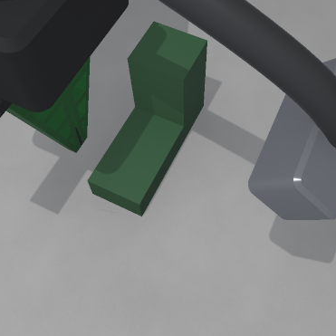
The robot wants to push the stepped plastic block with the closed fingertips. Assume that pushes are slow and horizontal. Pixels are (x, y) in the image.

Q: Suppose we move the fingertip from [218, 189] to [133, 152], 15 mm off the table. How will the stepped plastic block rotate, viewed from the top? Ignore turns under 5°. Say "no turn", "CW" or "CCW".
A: CW
